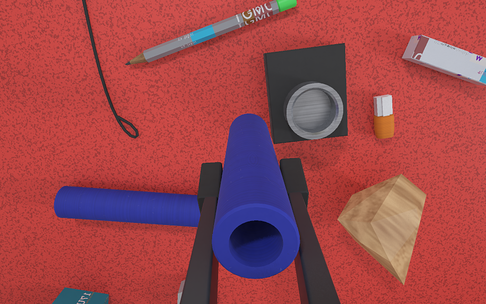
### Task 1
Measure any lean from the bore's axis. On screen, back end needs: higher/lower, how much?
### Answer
Higher, 2°
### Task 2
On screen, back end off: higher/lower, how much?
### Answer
Lower, 2°
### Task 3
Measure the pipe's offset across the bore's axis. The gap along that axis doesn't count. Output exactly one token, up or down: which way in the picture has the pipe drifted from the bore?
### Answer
down
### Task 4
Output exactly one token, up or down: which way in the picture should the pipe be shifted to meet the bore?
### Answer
up
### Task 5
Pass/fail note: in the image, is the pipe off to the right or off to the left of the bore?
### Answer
Off to the left
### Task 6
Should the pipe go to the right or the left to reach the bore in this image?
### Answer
The right
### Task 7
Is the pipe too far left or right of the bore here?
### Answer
left
